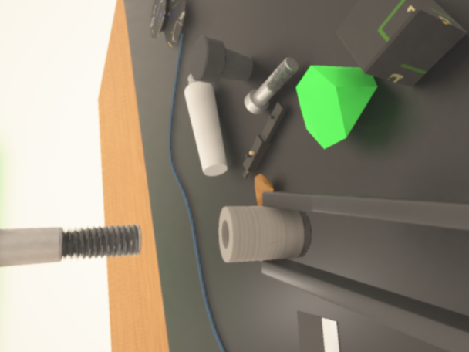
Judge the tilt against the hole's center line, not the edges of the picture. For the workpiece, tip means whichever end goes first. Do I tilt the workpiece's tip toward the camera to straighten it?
Yes.

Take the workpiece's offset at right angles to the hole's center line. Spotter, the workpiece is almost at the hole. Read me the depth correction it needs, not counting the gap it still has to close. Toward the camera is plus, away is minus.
-8.1 mm
